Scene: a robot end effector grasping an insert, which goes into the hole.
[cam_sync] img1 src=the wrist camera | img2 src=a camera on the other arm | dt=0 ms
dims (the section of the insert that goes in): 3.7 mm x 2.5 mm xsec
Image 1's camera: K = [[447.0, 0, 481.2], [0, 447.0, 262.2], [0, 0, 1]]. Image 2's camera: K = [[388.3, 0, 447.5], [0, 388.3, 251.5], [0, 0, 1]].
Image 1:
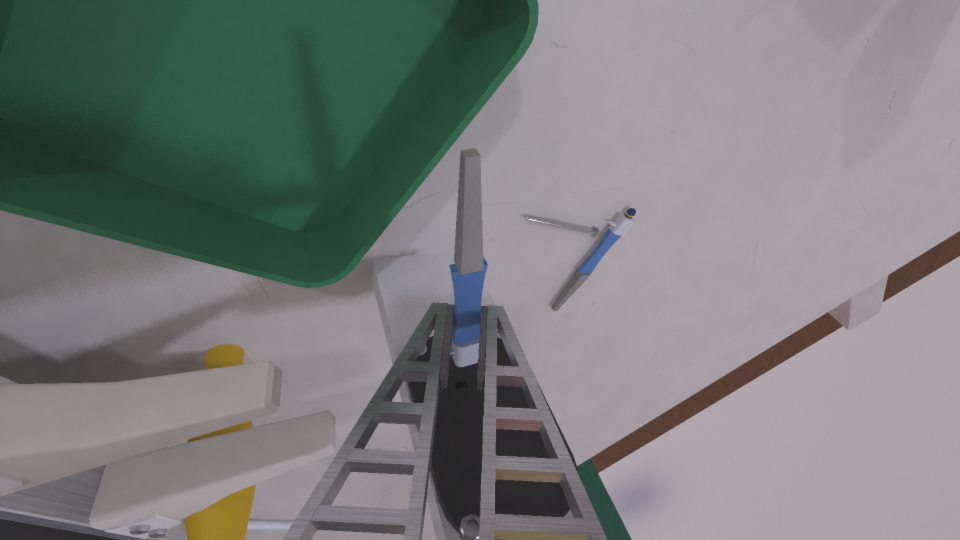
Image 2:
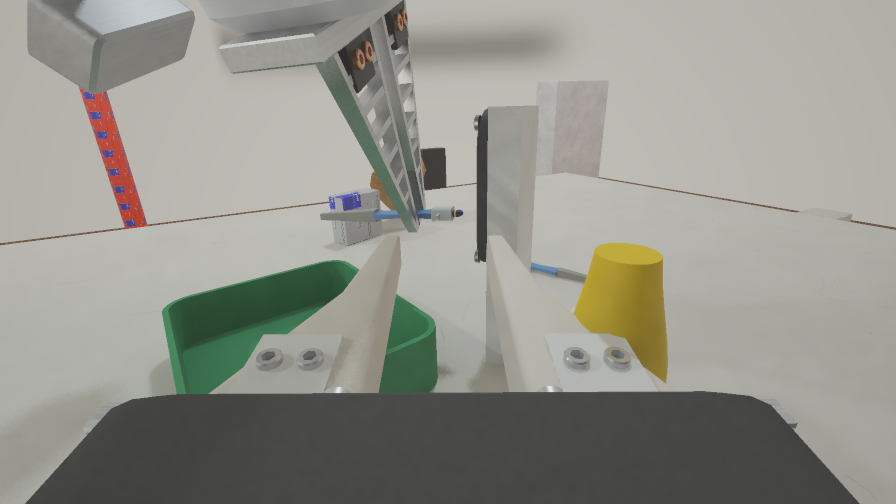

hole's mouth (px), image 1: (461, 385)
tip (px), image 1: (466, 365)
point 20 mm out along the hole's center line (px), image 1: (471, 349)
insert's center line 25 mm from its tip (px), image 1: (467, 313)
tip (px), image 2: (462, 213)
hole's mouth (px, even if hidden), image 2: (486, 214)
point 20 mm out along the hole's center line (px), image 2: (445, 211)
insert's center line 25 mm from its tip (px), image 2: (412, 214)
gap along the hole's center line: 11 mm
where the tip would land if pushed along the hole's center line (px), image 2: (486, 214)
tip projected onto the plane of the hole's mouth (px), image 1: (461, 385)
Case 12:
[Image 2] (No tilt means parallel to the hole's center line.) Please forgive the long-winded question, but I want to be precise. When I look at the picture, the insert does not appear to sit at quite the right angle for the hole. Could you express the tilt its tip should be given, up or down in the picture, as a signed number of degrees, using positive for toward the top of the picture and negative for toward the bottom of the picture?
-5°
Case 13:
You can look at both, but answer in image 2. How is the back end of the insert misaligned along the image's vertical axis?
Tilted down
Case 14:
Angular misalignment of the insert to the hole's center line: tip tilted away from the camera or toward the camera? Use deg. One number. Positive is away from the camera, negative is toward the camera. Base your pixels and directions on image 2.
7
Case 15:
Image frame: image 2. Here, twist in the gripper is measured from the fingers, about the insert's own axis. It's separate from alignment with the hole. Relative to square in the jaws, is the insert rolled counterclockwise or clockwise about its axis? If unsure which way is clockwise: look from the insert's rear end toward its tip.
counterclockwise
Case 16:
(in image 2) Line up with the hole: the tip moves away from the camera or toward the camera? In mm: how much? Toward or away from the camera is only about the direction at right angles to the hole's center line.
0 mm
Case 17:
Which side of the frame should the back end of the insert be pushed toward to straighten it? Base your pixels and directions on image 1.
Right
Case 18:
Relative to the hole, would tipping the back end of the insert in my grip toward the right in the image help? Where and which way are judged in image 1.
Yes
